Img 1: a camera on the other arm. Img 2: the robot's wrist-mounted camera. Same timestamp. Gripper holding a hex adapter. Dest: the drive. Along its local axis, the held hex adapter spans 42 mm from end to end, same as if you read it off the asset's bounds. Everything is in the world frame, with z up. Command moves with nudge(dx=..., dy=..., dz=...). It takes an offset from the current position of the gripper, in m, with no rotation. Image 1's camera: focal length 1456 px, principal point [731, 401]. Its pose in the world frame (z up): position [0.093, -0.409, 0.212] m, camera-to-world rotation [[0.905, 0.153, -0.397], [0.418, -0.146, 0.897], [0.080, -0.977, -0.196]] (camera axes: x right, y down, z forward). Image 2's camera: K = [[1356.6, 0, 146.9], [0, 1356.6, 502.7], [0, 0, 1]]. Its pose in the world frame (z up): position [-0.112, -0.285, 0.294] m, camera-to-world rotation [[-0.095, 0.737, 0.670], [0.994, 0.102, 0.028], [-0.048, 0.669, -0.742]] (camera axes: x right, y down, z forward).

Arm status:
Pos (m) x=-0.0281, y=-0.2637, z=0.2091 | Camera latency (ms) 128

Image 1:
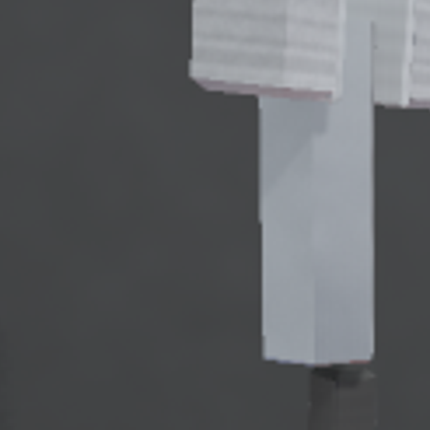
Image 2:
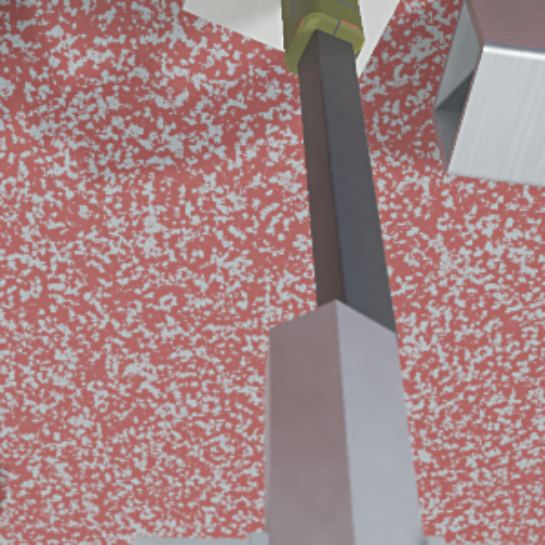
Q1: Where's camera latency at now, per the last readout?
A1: 128 ms
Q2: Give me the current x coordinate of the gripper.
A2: -0.0281
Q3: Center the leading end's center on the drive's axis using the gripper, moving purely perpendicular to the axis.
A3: nudge(dx=0.0007, dy=0.0036, dz=0.0000)
